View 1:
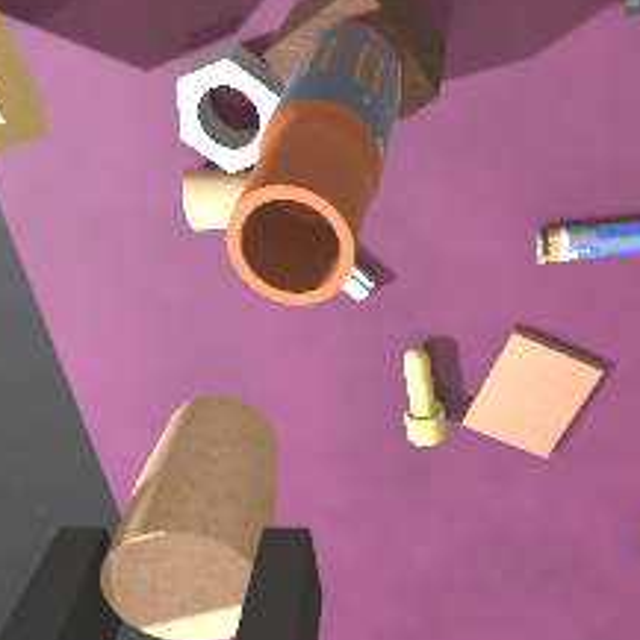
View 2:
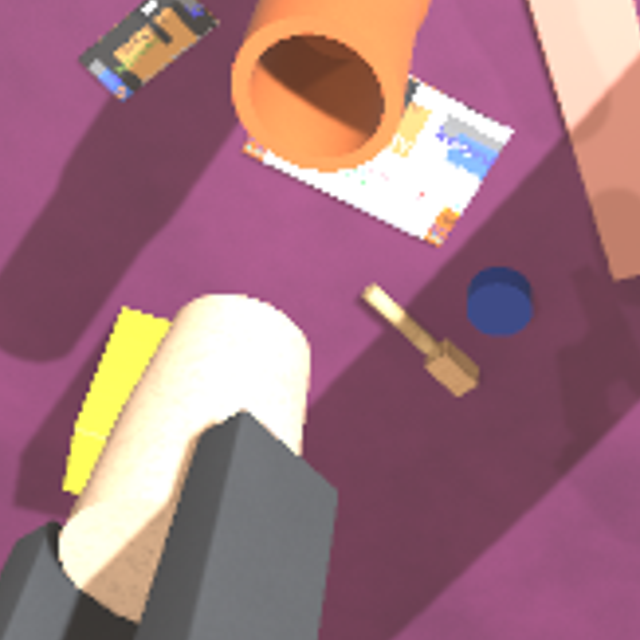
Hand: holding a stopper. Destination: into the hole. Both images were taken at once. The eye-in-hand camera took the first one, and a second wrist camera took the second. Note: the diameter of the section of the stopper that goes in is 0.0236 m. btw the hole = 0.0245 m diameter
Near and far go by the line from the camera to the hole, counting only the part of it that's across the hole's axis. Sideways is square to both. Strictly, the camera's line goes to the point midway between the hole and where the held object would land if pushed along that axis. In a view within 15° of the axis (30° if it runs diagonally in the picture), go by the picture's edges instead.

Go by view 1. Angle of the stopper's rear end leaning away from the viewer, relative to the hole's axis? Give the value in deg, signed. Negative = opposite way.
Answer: -2
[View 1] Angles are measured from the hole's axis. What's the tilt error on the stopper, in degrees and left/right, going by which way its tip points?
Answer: 3° left
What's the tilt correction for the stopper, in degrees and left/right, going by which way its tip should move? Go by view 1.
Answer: 3° right
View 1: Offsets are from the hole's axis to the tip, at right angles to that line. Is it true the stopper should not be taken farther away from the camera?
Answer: Yes
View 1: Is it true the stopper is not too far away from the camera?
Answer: No
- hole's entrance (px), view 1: [290, 247]
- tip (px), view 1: [223, 439]
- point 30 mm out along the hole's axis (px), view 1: [268, 309]
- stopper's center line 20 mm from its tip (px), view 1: [205, 508]
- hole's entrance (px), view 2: [317, 98]
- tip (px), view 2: [240, 349]
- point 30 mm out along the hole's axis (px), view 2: [293, 186]
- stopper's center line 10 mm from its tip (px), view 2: [224, 398]
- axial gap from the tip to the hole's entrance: 75.5 mm
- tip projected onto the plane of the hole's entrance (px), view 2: [313, 88]
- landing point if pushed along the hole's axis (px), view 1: [288, 254]
